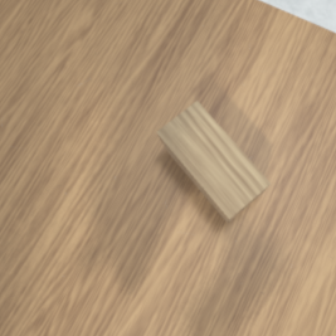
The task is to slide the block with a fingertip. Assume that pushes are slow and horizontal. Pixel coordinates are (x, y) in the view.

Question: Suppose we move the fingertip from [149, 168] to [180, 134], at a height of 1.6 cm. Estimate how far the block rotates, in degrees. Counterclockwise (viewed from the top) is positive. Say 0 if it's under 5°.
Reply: -32
